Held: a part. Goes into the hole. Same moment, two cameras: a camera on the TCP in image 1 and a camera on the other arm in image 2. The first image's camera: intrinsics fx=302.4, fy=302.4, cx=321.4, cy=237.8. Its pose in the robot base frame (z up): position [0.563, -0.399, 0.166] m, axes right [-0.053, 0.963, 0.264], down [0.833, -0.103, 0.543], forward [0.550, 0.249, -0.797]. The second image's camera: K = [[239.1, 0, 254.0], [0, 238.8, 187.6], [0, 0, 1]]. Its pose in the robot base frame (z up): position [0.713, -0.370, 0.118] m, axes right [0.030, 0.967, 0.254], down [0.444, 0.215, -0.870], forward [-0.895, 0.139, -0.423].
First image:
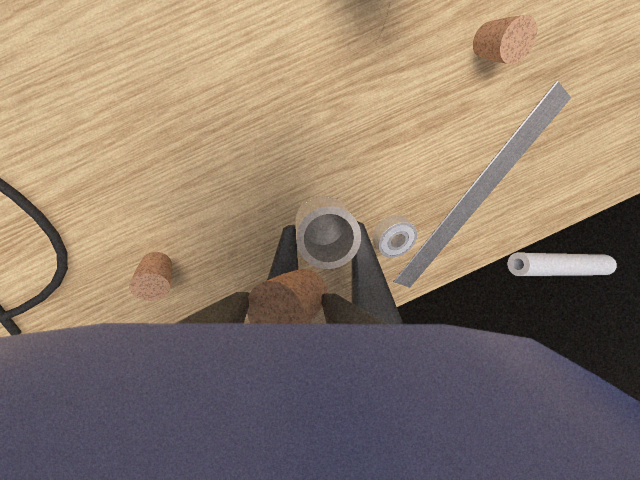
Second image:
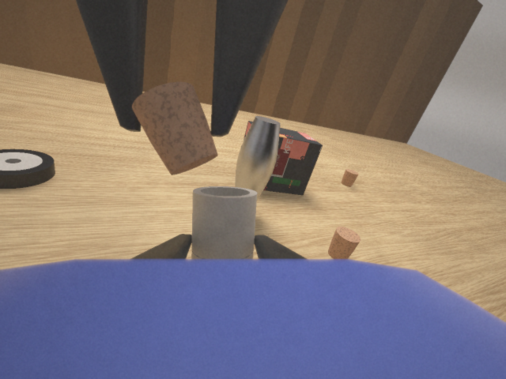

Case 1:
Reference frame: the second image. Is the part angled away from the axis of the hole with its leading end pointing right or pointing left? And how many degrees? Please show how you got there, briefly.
Leading end at [195, 164]
20 mm back along its center line: [168, 107]
If it were straight, that would be at [196, 100]
The difference has a component of 29.4 px left
At about 3.32 px/mm, that's 29.4 / 3.32 = 8.9 mm
Its back end leans asin(8.9 / 20) = 26° that way, so its leading end points right
Answer: Right, 26°
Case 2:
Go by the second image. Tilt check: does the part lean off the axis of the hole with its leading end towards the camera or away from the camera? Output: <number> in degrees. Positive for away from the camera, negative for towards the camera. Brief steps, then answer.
If it were straight, the part would be seen about 86° from end-on
It's seen about 97° from end-on
Its back end leans 97 - 86 = 11° away from the camera, so its leading end points towards the camera
Answer: -11
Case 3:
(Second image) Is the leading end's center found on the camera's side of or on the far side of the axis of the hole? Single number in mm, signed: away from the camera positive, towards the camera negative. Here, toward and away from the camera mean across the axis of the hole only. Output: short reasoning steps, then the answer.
The second image: leading end at [195, 164], hole at [225, 191]
The first image: leading end at [306, 290], hole at [329, 238]
Let g be the gap along the axis, d the offset away from the second image's camera, and s the offset to the right in the second image
s ≈ -11.0 mm
In the second image it looks 8.2 mm out along the axis: 0.98 g + 0.18 d + 0.01 s = 8.2
In the first image it looks 14.3 mm out along the axis: 0.31 g - 0.91 d + 0.27 s = 14.3
Solving: g = 11.3 mm, d = -15.1 mm
Answer: -15.1
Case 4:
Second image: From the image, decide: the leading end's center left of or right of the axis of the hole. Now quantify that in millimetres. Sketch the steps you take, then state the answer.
Leading end at [195, 164], hole at [225, 191]
Gap along the axis ≈ 11.1 mm
Pushed straight in, it lands at [194, 198]
Its miss has a component of 30.7 px left
Scale that way ≈ 2.78 px/mm
Offset = 30.7 / 2.78 = 11.0 mm
Answer: Left, 11.0 mm
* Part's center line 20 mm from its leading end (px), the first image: [279, 310]
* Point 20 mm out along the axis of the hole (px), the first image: [336, 256]
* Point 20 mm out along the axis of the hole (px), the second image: [227, 140]
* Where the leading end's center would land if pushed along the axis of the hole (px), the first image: [305, 277]
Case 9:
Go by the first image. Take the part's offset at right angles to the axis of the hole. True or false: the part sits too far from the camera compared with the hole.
True
